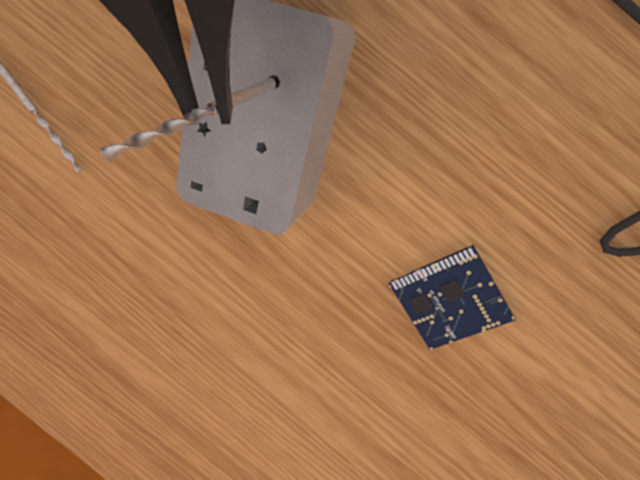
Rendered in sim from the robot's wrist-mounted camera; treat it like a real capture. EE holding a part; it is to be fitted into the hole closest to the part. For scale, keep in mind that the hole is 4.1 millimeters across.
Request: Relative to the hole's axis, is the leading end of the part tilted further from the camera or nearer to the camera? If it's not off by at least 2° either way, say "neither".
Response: nearer
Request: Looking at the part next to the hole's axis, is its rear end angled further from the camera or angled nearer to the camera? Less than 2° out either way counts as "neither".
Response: further
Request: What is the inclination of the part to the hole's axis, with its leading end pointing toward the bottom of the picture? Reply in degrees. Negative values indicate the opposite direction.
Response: -9
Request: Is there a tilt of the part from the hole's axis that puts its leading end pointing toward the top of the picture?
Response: yes
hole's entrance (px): (273,82)
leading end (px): (271,83)
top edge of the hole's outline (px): (272,75)
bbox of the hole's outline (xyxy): [267, 75, 279, 88]
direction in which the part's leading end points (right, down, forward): [0.54, -0.51, 0.67]
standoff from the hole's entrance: 2.5 mm
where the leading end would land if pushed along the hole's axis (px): (274,82)
